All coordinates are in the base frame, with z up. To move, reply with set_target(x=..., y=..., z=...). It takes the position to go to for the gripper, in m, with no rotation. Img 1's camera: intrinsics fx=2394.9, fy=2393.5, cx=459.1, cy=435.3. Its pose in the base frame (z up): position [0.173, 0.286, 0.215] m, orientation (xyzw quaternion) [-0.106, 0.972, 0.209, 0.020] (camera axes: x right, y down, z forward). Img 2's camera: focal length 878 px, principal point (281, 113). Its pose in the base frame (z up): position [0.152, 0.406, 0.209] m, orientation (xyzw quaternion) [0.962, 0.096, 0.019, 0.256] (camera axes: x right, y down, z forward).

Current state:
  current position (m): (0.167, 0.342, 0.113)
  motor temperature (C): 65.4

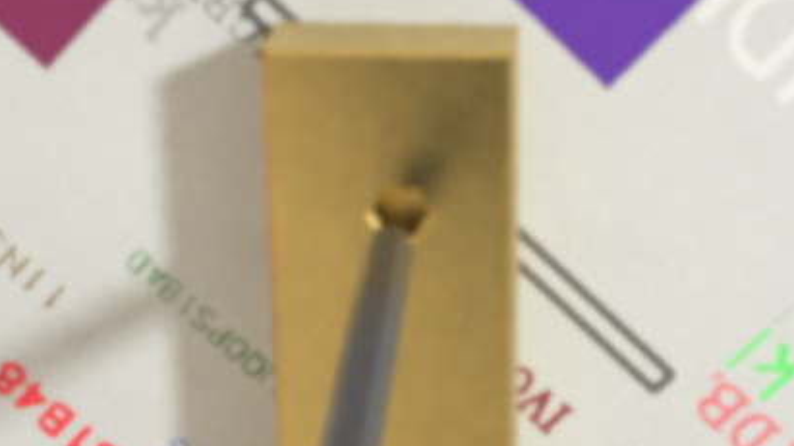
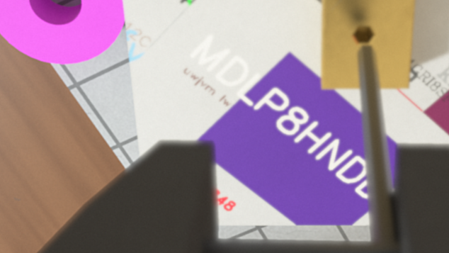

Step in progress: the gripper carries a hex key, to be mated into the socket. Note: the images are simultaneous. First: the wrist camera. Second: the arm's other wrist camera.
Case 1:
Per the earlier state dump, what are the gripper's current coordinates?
(0.167, 0.342, 0.113)
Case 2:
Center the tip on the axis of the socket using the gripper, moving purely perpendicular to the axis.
set_target(x=0.167, y=0.342, z=0.113)
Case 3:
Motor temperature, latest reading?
65.4 C
